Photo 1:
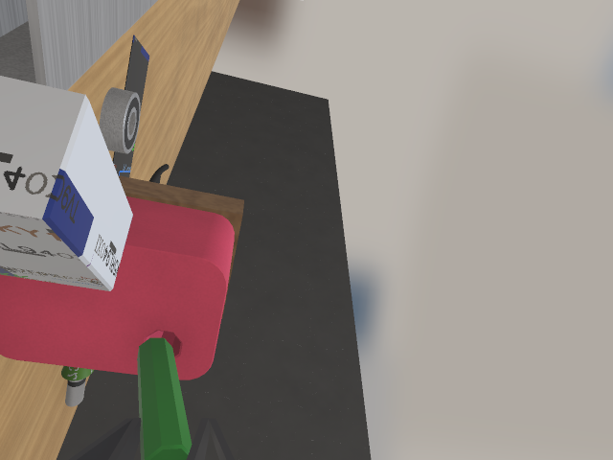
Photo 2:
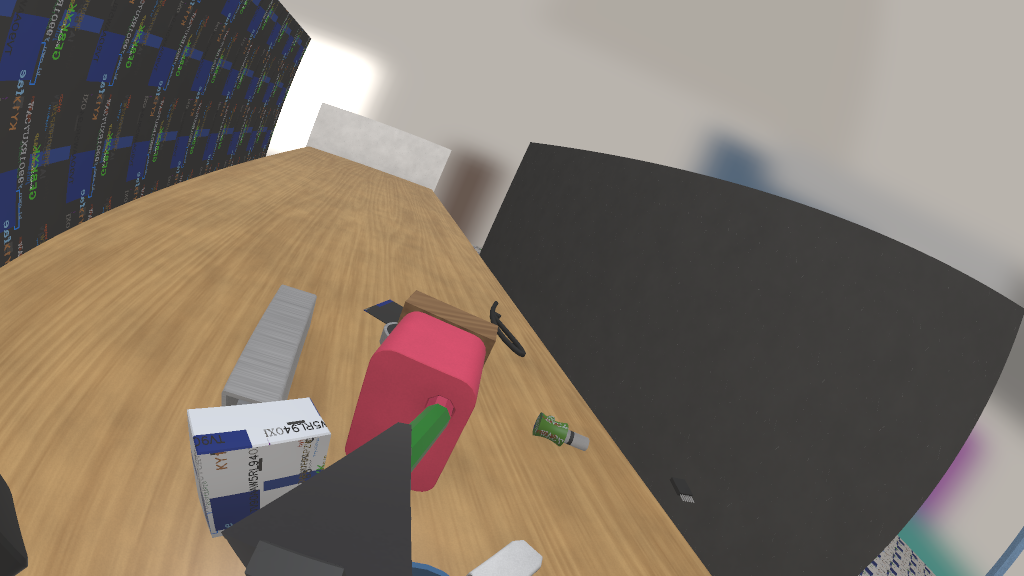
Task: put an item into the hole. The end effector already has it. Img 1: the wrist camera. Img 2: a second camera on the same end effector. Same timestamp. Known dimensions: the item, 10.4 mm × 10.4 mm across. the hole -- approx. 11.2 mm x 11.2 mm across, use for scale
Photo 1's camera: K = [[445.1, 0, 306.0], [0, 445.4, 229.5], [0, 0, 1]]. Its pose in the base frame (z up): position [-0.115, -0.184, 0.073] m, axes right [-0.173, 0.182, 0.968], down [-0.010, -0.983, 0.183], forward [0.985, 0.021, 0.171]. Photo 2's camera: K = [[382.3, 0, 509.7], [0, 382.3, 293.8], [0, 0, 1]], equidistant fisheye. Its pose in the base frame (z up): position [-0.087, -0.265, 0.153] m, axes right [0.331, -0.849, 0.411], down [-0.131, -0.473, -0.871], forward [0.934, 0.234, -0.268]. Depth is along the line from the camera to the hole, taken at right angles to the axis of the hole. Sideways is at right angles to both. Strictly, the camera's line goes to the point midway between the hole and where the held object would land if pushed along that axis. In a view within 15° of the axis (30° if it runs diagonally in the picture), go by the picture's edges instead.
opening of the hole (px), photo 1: [162, 346]
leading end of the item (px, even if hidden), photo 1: [154, 352]
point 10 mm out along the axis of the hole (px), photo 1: [156, 365]
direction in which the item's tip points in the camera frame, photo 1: [-0.36, -0.21, 0.91]
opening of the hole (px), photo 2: [439, 408]
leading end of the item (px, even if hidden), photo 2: [437, 415]
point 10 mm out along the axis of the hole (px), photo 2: [435, 422]
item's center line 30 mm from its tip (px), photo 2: [414, 442]
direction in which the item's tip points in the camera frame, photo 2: [0.09, 0.00, 1.00]
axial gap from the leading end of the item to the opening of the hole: 2.8 mm
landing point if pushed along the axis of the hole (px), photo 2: [439, 412]
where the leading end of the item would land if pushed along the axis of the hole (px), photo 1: [156, 346]
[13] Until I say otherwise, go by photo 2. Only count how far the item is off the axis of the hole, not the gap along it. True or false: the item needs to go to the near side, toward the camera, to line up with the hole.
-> True
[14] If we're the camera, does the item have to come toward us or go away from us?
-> toward us
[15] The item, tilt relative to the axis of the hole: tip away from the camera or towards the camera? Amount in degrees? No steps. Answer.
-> away, 14°
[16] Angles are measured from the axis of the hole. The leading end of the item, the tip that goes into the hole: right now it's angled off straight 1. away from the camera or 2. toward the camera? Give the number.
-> 1
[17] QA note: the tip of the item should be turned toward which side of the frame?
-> Left
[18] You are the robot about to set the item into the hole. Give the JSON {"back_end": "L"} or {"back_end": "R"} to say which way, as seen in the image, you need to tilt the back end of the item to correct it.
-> {"back_end": "R"}
